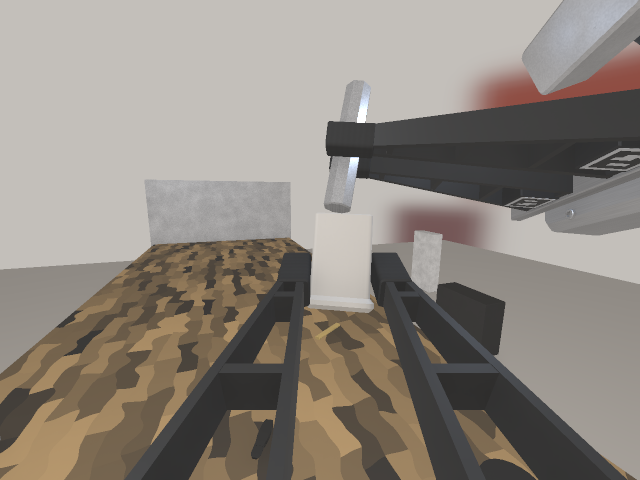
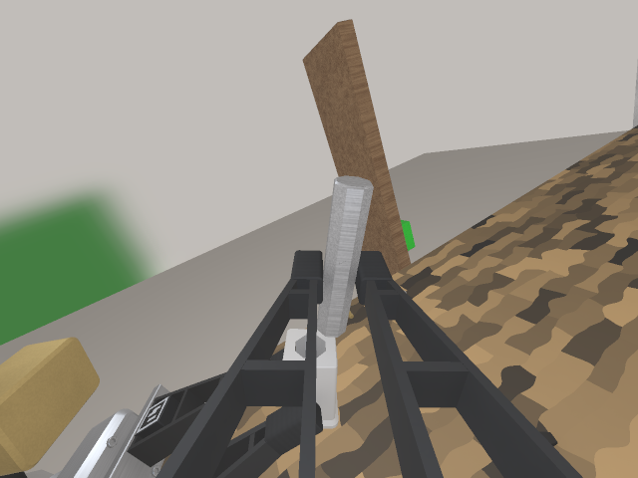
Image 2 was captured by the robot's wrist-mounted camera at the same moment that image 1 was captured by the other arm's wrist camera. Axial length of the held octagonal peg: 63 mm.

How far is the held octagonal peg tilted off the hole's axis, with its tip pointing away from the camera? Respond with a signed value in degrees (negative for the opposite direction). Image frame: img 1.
-4
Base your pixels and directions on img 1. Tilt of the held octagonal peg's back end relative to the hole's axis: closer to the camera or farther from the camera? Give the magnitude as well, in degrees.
farther, 4°
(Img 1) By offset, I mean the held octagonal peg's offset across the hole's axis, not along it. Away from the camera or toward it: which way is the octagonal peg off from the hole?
away
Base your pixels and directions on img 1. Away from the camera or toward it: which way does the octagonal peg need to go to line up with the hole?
toward
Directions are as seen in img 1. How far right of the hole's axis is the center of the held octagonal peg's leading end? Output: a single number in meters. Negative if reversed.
-0.0033
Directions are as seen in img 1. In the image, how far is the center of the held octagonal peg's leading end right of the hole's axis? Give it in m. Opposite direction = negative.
-0.0033
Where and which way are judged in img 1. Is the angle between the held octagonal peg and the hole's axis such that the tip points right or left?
left
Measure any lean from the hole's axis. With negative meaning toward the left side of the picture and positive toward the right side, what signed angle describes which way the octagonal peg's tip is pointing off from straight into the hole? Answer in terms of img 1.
-6°
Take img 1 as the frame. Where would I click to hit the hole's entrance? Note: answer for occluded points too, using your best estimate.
[344, 219]
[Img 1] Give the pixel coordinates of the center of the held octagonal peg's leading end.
[336, 208]
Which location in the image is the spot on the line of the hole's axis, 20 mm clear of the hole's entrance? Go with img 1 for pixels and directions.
[346, 172]
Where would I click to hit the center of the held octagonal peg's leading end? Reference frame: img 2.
[330, 326]
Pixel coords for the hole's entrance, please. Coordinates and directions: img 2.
[310, 346]
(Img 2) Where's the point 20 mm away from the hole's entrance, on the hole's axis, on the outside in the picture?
[310, 306]
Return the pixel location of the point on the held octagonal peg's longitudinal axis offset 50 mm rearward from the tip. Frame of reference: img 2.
[347, 218]
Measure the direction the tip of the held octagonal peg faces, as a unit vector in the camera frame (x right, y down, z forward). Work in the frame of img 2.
[-0.09, 0.87, 0.48]
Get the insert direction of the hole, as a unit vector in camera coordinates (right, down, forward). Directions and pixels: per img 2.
[-0.01, 0.92, 0.38]
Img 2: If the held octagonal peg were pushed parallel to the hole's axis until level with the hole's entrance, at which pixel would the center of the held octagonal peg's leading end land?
[330, 339]
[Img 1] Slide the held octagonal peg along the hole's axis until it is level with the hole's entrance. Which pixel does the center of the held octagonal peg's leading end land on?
[335, 224]
